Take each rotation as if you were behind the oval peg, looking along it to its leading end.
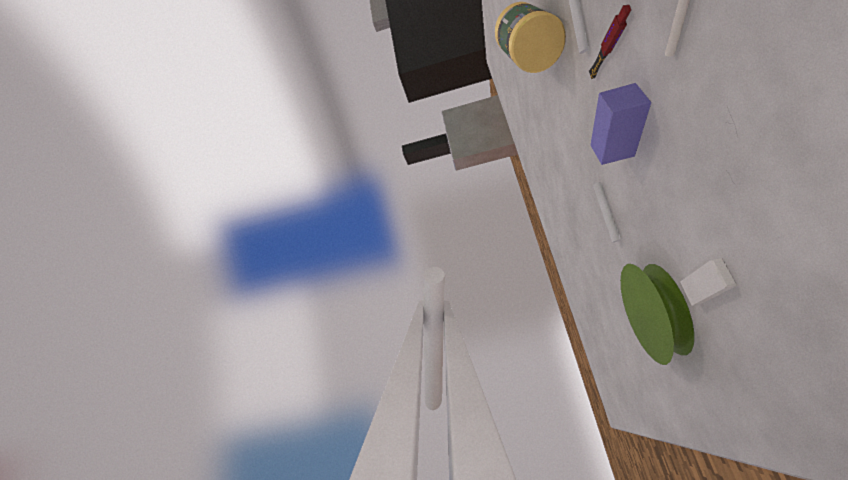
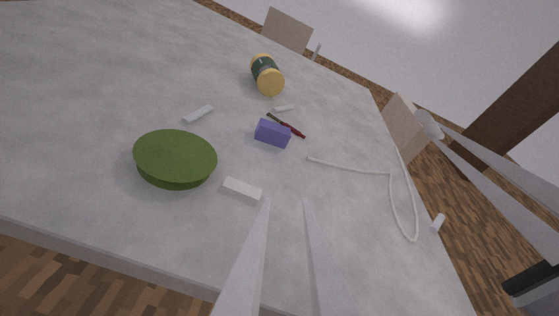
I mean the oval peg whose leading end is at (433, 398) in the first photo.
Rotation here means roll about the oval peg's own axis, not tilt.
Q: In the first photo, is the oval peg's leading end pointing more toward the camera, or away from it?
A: Away
